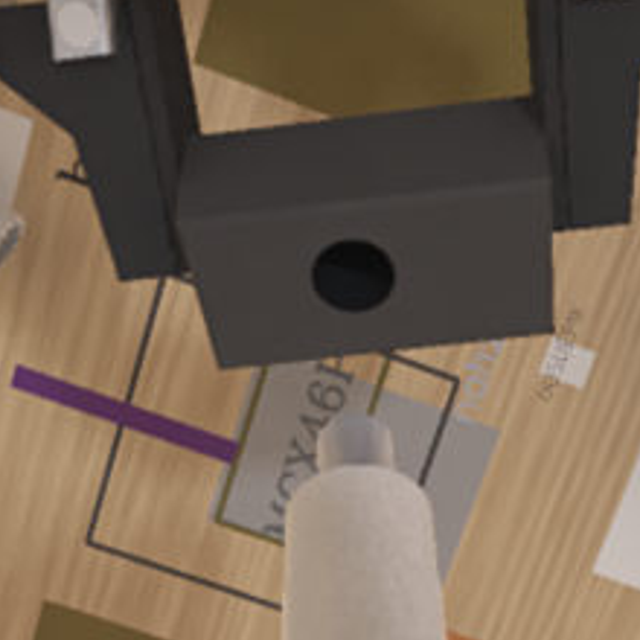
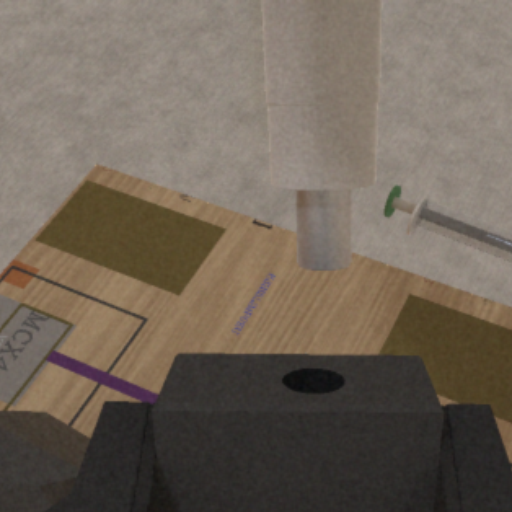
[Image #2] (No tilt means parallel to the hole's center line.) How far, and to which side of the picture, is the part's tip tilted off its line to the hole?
2° to the right
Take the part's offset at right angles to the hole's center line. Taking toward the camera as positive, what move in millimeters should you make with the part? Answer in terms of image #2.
11.6 mm
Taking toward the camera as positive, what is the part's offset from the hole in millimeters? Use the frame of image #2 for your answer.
-11.6 mm
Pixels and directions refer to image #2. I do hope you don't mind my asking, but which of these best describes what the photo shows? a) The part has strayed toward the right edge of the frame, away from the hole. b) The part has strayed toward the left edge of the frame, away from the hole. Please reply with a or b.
a
